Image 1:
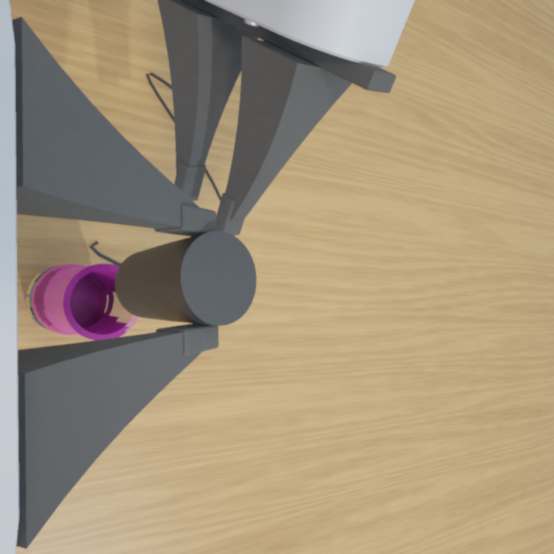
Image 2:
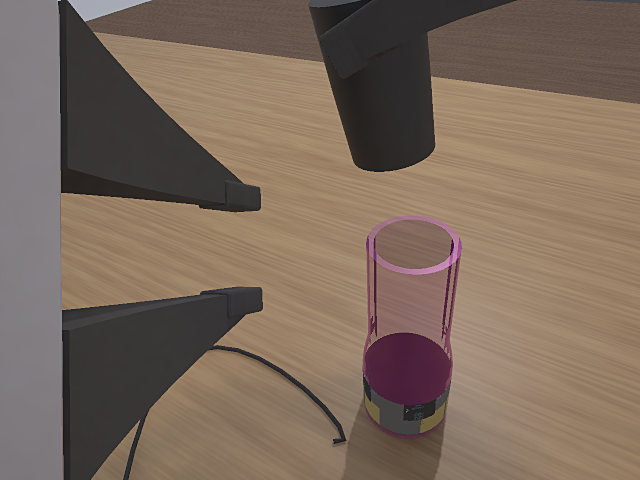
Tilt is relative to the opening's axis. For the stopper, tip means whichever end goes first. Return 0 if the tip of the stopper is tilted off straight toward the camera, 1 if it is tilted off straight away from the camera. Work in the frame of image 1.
0
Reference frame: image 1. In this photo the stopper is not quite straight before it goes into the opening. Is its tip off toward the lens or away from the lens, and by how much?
Toward the lens, 10.1°
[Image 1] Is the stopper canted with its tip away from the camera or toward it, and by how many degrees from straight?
Tip toward the camera, 10.1°
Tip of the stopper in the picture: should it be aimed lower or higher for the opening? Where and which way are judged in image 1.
higher
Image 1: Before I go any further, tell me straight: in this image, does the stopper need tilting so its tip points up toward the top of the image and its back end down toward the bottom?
Yes
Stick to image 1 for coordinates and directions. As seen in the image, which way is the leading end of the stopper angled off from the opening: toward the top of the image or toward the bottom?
bottom
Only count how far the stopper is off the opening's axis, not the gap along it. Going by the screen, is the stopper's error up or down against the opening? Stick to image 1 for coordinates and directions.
The error is up on the screen.
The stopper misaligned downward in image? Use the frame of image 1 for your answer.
No
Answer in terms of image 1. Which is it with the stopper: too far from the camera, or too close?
Too far from the camera, 4.8 mm.
